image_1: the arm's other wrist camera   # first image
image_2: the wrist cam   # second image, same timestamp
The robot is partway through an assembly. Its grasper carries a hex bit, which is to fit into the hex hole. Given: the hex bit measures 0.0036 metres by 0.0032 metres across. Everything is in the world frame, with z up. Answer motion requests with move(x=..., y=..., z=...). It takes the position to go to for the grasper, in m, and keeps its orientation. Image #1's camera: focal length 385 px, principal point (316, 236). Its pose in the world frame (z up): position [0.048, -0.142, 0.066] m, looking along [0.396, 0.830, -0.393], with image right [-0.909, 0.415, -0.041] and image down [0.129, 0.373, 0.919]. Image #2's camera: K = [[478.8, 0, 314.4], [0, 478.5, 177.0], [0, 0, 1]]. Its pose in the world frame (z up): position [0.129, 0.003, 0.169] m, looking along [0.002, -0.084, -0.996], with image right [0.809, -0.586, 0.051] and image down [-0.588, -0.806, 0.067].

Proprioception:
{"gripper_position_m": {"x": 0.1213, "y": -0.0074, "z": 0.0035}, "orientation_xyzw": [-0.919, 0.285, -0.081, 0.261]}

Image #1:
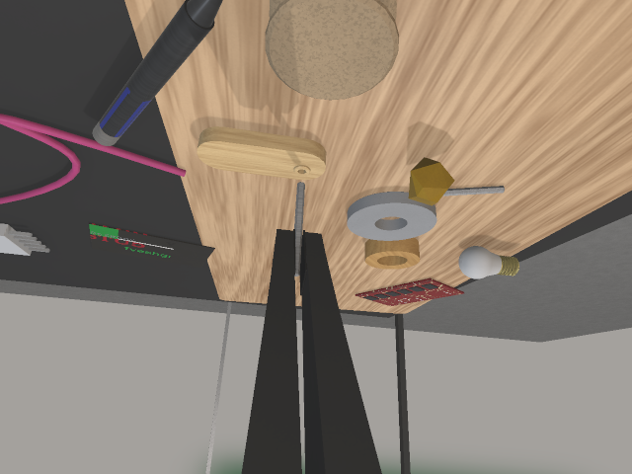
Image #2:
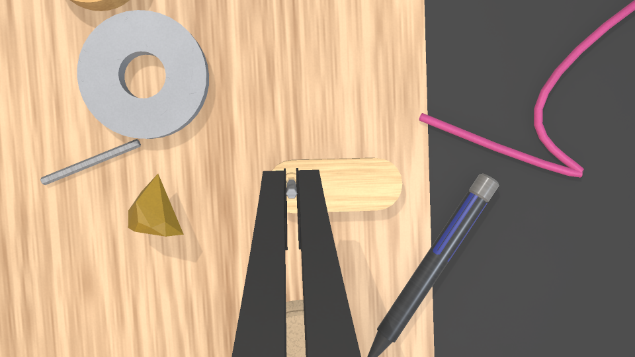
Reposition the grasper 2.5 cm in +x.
move(x=0.1463, y=-0.0074, z=0.0035)
